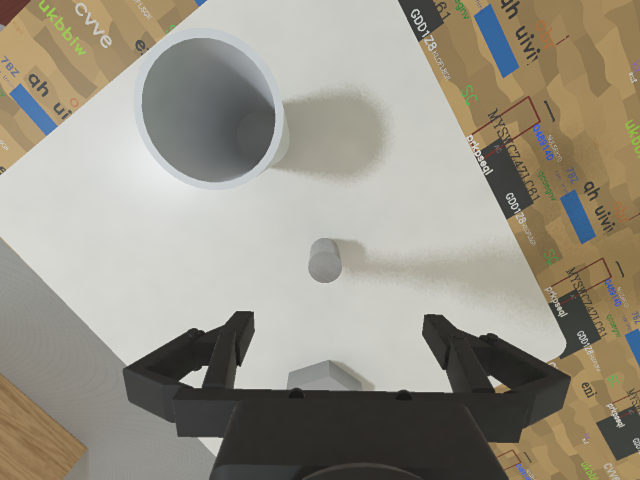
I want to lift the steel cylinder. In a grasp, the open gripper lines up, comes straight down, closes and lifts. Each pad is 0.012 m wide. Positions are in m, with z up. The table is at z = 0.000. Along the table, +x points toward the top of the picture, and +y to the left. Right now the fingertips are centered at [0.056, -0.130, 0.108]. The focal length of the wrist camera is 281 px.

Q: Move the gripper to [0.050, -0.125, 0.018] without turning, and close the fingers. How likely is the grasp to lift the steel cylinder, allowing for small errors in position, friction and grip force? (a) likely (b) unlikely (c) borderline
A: c

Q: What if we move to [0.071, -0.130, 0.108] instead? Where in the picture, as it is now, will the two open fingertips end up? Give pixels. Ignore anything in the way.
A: [252, 296] and [425, 299]

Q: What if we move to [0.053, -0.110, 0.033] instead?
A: [252, 274] and [365, 275]
